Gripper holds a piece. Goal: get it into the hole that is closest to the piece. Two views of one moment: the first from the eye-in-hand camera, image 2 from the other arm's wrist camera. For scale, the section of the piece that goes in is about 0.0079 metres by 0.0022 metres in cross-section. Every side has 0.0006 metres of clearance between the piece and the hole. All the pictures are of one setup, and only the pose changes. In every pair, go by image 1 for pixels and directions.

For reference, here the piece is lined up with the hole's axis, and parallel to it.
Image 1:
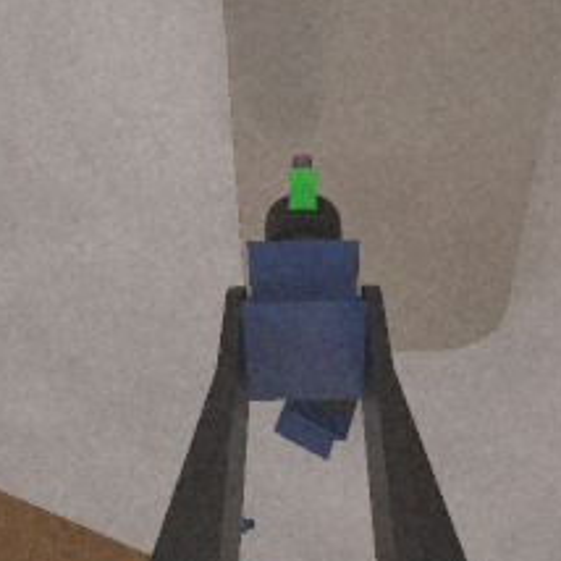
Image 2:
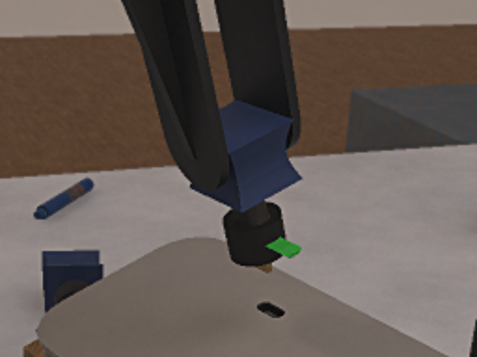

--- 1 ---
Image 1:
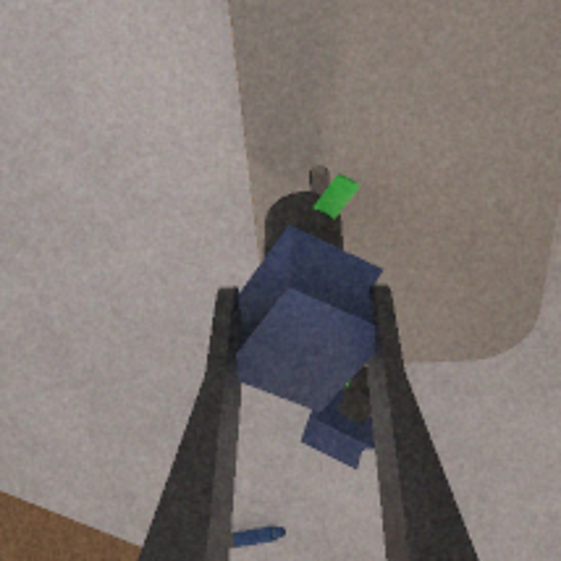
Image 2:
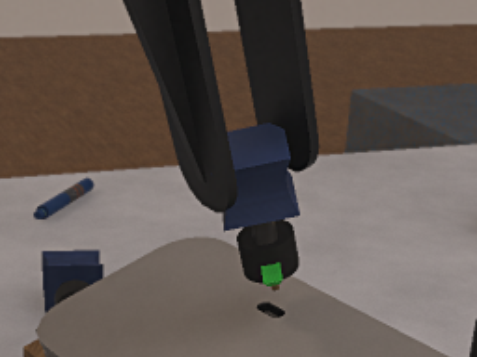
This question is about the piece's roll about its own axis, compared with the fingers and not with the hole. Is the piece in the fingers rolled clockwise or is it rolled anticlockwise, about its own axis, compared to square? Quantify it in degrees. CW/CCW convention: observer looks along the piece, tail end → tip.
clockwise, 31 deg

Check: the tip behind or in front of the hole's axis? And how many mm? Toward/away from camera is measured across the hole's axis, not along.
behind, 1 mm

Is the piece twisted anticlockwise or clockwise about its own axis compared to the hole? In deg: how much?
clockwise, 34 deg

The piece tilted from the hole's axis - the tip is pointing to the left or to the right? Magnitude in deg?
0 deg

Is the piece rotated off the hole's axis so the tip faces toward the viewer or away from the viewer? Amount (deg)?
0 deg

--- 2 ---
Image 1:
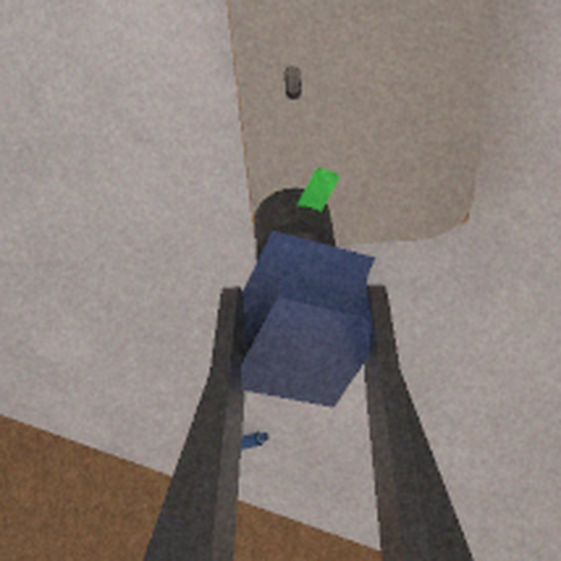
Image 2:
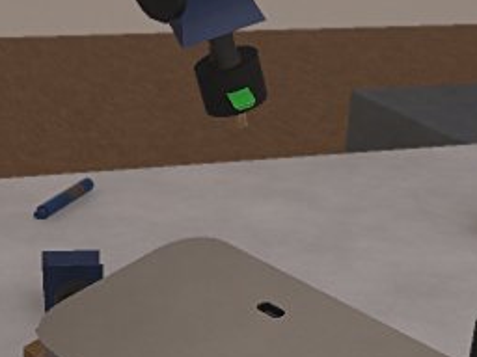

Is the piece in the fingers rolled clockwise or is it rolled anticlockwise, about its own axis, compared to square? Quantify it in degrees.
clockwise, 23 deg

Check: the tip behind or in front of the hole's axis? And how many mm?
in front, 1 mm

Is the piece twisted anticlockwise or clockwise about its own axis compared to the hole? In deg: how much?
clockwise, 25 deg

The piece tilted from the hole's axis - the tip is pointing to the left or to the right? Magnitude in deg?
left, 3 deg

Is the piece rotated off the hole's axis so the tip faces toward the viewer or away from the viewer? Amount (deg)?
toward, 2 deg

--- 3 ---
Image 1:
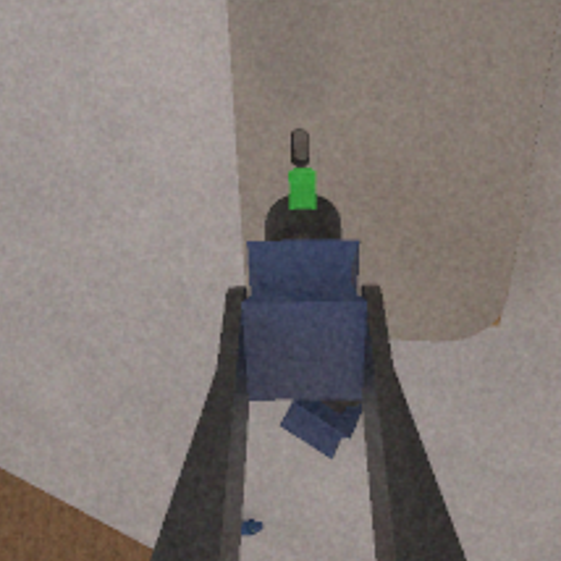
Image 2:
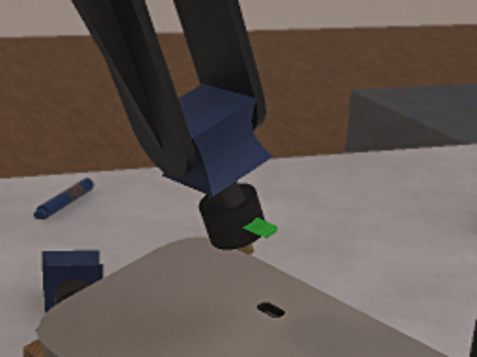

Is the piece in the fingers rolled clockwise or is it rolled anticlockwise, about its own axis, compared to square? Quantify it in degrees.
0 deg

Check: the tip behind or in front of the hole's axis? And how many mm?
behind, 4 mm

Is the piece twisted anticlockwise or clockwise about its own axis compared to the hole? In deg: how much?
0 deg

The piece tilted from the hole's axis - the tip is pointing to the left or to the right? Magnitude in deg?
left, 5 deg

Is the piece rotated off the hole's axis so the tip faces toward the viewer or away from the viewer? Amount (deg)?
toward, 2 deg
